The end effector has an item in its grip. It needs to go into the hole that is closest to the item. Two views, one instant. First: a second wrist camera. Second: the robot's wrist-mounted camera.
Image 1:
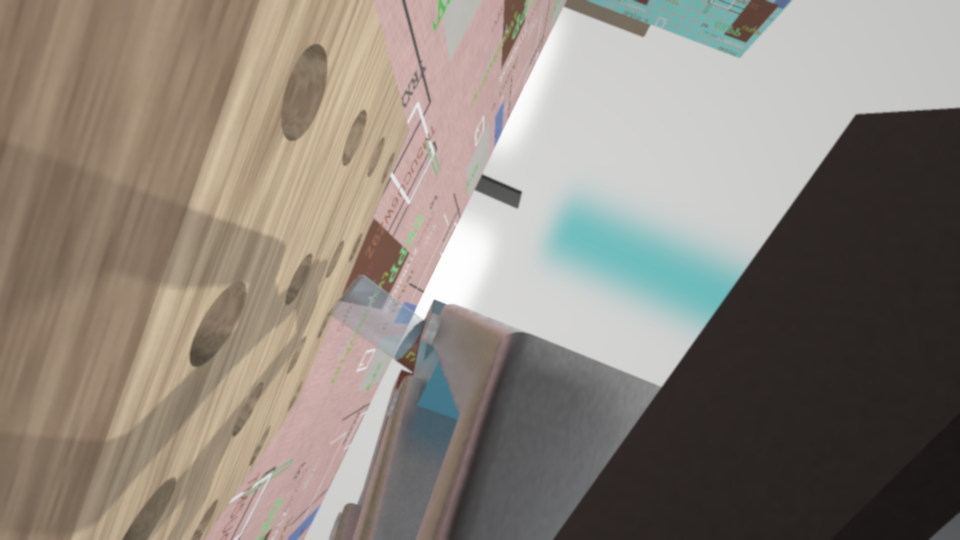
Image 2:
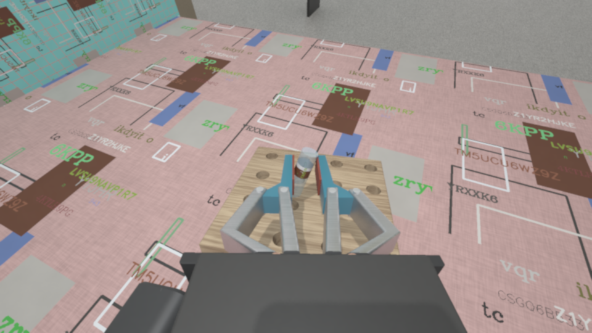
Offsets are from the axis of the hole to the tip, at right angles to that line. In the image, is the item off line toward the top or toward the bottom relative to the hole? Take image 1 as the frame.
Toward the top

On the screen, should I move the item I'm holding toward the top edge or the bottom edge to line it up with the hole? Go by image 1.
bottom

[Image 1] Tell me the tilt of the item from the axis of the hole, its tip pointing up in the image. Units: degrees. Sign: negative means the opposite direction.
15

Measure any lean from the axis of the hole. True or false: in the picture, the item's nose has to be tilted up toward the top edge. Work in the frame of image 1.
False

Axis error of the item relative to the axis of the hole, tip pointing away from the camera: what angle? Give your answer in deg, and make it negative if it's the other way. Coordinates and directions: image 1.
-7

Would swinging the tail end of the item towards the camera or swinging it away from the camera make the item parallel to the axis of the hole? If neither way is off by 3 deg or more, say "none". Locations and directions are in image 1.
Towards

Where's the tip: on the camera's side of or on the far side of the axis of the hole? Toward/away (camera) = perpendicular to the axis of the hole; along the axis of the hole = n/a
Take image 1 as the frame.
Far side
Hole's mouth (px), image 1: (299, 279)
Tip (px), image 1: (344, 292)
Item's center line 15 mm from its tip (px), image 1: (390, 325)
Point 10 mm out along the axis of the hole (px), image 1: (339, 294)
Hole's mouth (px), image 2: (291, 205)
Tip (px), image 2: (293, 192)
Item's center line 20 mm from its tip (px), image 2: (300, 175)
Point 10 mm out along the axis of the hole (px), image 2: (291, 196)
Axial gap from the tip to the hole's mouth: 11 mm
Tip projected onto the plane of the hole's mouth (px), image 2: (292, 201)
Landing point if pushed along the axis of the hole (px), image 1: (305, 277)
